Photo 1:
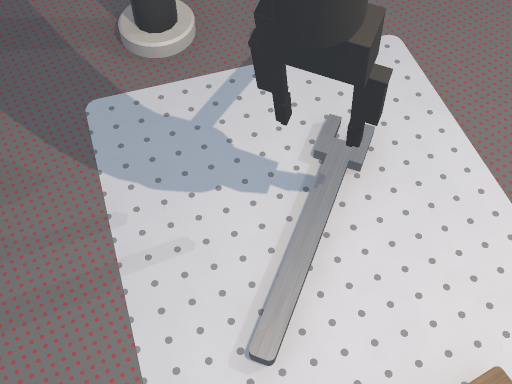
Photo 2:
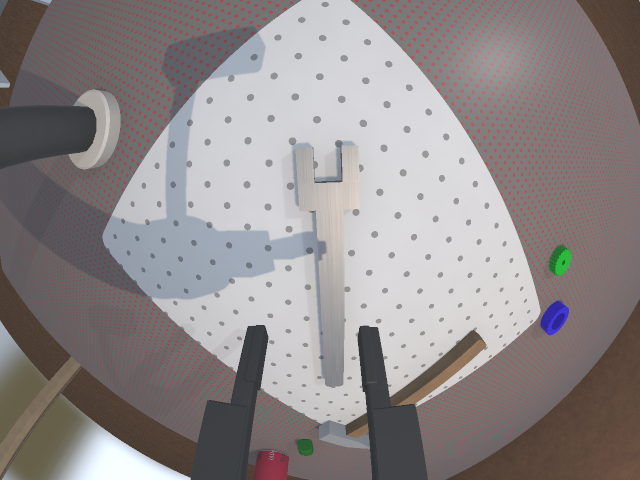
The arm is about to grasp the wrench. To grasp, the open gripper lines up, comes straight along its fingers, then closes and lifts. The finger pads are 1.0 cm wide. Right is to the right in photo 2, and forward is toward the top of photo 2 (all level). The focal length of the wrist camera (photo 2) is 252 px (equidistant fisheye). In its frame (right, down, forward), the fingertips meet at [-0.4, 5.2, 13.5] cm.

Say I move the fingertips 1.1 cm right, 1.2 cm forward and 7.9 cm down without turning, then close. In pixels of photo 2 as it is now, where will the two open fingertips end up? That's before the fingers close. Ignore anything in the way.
[297, 258] and [360, 257]

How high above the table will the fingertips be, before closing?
2.4 cm

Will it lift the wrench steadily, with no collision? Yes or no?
No
